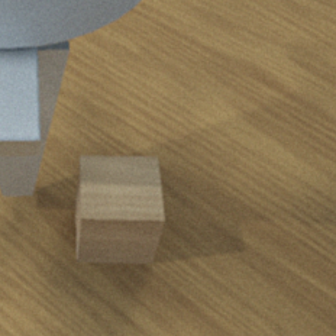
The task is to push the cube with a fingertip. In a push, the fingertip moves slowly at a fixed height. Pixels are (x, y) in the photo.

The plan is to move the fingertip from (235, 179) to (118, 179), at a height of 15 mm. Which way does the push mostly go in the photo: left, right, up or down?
left

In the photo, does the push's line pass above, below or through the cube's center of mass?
Above it

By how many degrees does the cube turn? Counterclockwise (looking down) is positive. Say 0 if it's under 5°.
35
